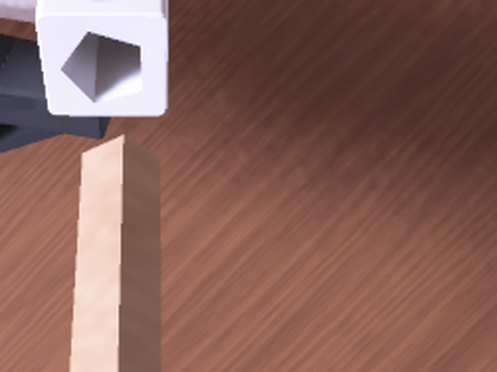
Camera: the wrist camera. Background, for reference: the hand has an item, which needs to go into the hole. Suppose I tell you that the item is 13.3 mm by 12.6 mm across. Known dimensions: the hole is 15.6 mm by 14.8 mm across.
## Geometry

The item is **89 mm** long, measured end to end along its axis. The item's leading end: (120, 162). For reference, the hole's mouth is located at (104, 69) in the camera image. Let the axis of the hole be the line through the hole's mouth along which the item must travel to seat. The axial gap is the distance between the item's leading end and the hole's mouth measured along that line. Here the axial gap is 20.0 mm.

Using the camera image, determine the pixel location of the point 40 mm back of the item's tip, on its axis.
(115, 365)

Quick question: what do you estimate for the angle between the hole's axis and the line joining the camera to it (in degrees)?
38 degrees

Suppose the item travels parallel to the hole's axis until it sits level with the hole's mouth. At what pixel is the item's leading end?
(123, 84)

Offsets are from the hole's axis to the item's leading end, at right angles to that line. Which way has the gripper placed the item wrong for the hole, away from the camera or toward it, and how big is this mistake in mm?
Away from the camera, 3.1 mm.

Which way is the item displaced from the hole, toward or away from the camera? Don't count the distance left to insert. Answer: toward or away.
away

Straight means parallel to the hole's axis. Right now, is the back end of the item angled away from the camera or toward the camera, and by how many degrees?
Away from the camera, 2 degrees

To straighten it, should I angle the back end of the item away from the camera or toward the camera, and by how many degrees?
Toward the camera, 2 degrees

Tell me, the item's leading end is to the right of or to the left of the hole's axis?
right

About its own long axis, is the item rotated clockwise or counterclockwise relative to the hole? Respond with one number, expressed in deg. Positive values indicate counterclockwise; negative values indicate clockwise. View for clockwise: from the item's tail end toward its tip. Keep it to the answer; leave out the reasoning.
-24

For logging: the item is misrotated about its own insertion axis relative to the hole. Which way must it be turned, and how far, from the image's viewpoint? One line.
counterclockwise 24 degrees

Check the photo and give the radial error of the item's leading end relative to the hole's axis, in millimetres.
4.8 mm
